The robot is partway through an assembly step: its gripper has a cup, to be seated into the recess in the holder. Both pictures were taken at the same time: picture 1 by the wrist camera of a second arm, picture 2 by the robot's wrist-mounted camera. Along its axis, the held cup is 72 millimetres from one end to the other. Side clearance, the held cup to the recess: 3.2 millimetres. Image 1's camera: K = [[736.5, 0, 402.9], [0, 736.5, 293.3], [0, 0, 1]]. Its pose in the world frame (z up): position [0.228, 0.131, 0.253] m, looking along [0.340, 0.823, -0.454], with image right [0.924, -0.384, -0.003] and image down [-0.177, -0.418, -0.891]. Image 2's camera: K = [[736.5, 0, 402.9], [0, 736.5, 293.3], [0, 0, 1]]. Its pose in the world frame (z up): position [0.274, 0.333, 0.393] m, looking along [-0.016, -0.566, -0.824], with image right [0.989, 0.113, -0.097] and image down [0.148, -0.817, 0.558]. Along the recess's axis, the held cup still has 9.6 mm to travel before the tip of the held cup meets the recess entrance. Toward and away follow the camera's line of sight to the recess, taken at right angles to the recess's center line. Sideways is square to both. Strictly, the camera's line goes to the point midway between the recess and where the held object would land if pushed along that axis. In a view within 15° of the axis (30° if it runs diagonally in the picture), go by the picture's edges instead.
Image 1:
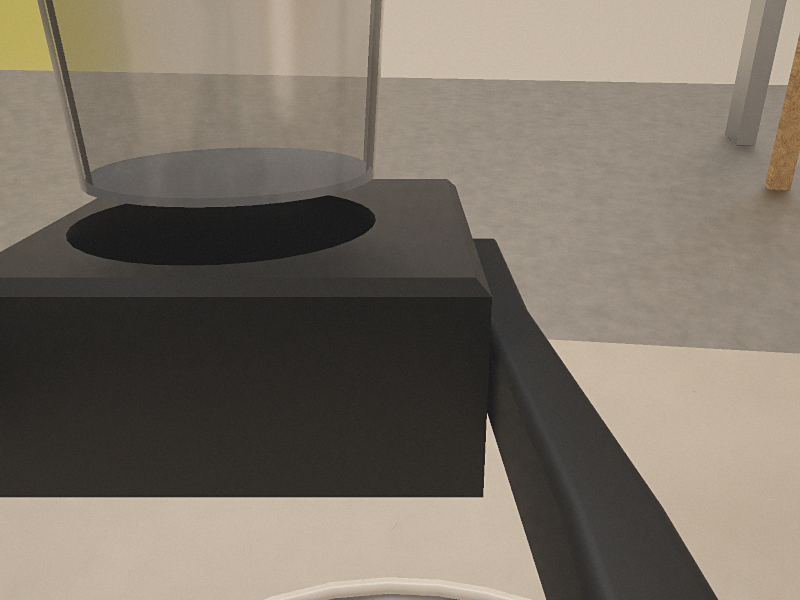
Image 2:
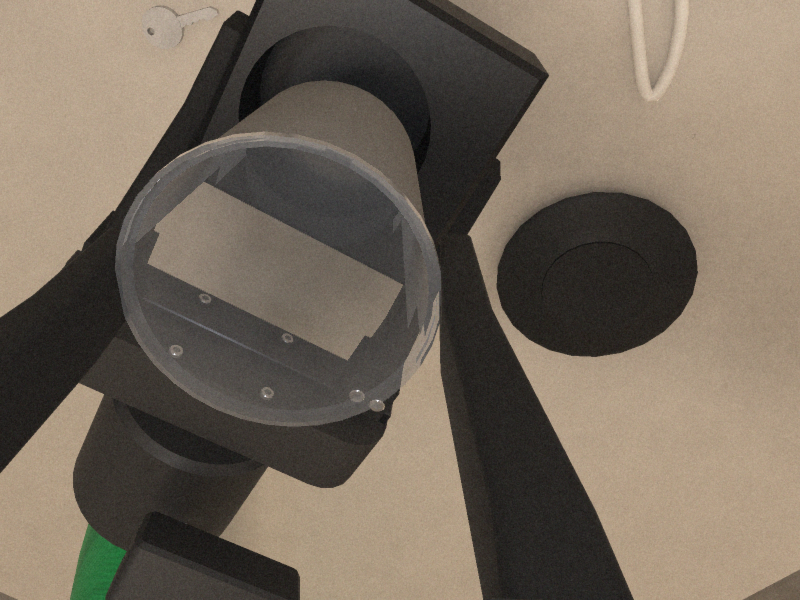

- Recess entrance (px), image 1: [227, 220]
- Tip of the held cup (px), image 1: [233, 174]
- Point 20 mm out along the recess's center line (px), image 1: [217, 103]
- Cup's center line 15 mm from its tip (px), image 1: [225, 77]
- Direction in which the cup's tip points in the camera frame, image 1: [0.00, 0.94, 0.34]
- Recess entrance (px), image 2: [334, 127]
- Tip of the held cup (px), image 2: [328, 168]
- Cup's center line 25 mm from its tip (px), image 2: [315, 202]
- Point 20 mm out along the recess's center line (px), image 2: [325, 148]
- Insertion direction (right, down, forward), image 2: [0.03, -0.47, 0.88]
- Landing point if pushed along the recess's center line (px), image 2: [332, 157]
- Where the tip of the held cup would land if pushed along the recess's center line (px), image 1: [237, 232]
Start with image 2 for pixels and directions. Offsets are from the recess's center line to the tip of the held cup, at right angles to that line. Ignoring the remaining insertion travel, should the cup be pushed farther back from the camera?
No.
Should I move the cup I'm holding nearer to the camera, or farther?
I should move it nearer.
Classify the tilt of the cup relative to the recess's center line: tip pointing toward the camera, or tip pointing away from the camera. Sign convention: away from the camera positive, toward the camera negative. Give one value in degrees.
0
